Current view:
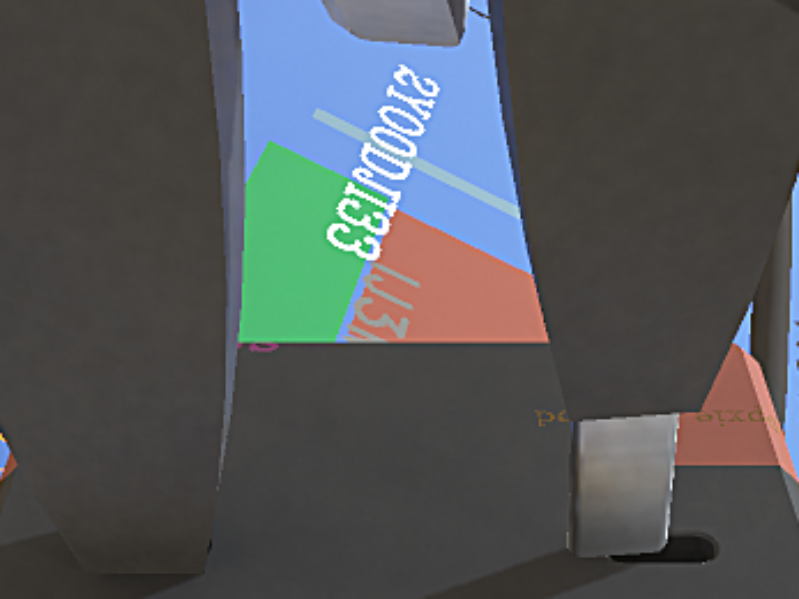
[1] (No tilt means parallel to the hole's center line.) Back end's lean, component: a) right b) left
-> b
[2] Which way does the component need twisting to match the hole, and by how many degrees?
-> Clockwise, 3°
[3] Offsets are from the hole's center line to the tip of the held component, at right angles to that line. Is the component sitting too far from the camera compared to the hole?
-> No
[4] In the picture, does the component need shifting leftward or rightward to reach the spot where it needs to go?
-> It needs shifting rightward.
